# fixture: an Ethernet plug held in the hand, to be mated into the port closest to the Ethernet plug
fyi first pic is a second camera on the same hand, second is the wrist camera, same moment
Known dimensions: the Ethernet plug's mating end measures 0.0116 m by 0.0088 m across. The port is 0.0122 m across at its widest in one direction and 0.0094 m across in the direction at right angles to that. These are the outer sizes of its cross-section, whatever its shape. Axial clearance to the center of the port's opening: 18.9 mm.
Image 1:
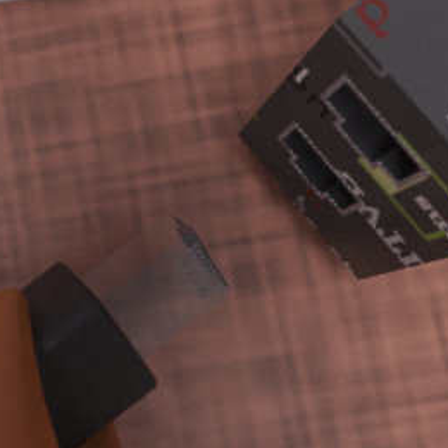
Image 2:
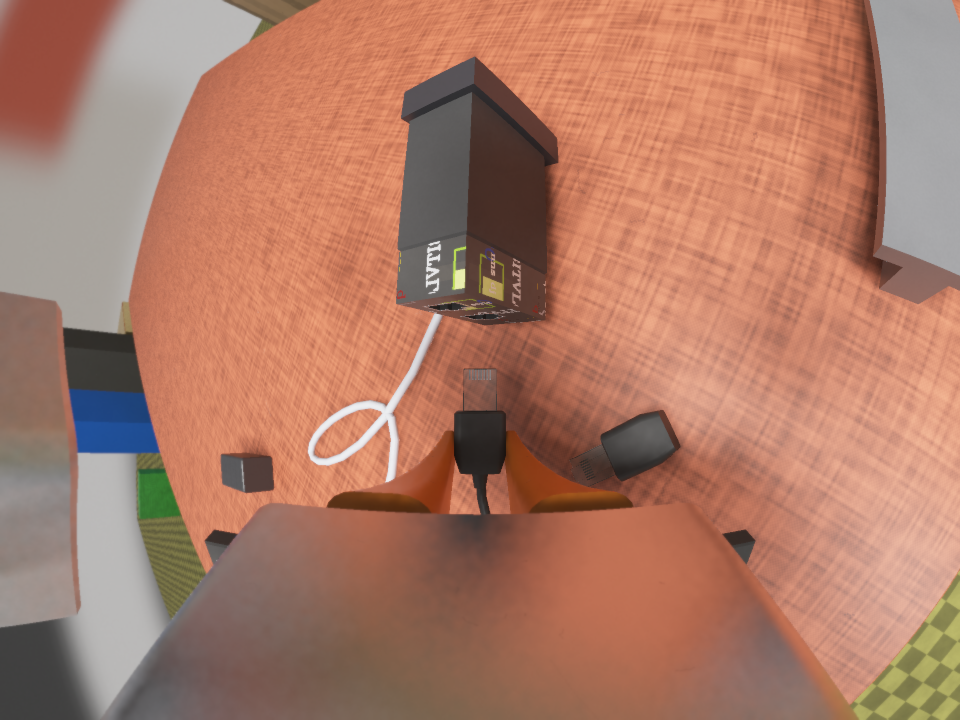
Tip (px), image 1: x=199, y=250
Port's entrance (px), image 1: x=319, y=169
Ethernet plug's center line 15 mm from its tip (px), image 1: x=109, y=320
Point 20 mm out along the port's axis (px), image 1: x=196, y=260
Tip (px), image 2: x=480, y=369
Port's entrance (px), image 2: x=483, y=316
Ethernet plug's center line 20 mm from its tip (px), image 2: x=480, y=425
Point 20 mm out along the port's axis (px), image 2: x=481, y=372
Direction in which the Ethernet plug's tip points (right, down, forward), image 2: [0.00, -1.00, 0.08]
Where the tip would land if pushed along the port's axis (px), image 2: x=481, y=316
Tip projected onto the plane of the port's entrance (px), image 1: x=315, y=165
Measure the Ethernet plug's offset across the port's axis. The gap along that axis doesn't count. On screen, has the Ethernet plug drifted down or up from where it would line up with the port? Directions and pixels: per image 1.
Up
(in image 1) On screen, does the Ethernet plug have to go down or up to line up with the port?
Down
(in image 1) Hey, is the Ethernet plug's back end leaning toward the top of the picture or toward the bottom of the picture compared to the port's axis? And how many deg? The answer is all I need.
1° down
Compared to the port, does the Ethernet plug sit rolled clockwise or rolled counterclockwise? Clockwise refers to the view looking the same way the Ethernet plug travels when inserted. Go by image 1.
Clockwise
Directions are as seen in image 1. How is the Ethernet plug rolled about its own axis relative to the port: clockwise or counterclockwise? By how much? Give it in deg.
36° clockwise
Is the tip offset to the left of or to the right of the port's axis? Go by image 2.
Left
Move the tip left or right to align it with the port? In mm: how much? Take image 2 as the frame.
0.7 mm right
